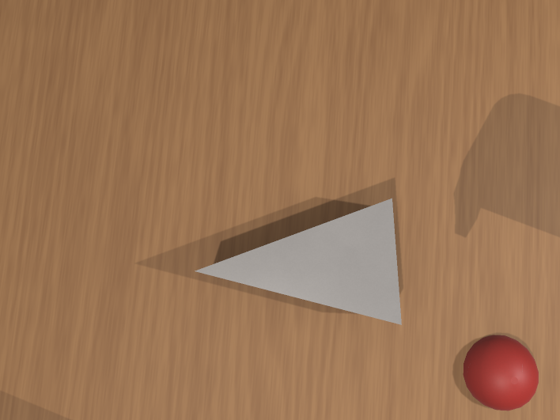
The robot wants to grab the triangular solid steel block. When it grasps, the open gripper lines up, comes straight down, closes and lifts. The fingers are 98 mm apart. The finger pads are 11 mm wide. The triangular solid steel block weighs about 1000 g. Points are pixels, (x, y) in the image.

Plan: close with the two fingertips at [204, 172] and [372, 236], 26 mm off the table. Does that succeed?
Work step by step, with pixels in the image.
Way in: a finger hits the triangular solid steel block at [373, 245].
Answer: No
